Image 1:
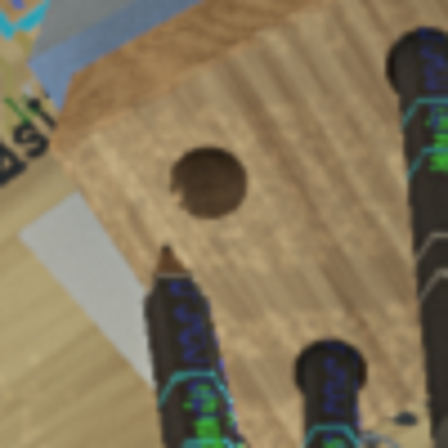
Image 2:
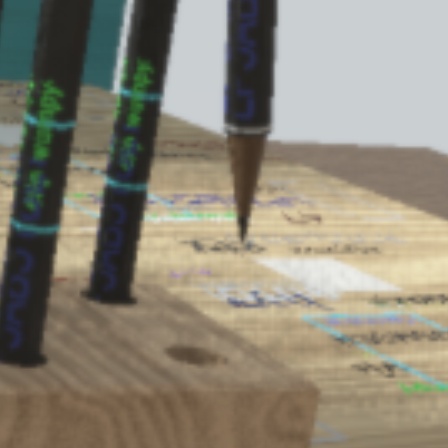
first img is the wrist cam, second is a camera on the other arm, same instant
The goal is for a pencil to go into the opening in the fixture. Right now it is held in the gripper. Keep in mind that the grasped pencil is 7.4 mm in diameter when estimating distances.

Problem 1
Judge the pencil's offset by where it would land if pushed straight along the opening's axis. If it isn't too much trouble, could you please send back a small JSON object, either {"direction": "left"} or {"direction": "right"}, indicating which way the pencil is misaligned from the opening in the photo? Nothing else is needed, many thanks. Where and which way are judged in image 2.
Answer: {"direction": "right"}
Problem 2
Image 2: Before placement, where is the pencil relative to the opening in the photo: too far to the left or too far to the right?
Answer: It's too far to the right.
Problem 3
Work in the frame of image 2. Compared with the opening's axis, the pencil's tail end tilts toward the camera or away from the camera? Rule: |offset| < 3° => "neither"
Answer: Toward
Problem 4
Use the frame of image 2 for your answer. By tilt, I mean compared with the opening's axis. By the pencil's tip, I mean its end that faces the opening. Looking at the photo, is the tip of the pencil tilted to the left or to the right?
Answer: To the right.
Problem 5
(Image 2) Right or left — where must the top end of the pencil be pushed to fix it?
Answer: It must be pushed to the right.
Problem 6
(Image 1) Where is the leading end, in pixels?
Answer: (165, 246)
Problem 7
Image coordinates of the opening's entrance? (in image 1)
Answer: (208, 182)
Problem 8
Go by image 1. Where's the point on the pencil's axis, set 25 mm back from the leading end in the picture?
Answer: (180, 325)
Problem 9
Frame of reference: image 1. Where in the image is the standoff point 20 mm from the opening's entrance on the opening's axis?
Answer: (200, 249)
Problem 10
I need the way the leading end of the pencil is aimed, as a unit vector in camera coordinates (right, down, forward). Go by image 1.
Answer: [-0.13, -0.41, 0.90]
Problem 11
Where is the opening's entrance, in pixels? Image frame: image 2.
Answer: (195, 355)
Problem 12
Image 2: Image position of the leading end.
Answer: (242, 241)
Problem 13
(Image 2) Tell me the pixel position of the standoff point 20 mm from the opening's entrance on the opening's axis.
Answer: (216, 233)
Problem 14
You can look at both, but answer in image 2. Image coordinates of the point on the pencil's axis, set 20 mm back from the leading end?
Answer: (248, 115)
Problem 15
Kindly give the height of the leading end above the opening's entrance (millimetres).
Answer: 19.4
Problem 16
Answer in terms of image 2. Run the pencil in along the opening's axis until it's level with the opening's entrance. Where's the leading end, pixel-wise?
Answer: (221, 360)
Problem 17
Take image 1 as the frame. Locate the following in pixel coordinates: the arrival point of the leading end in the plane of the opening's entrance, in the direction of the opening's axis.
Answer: (175, 182)
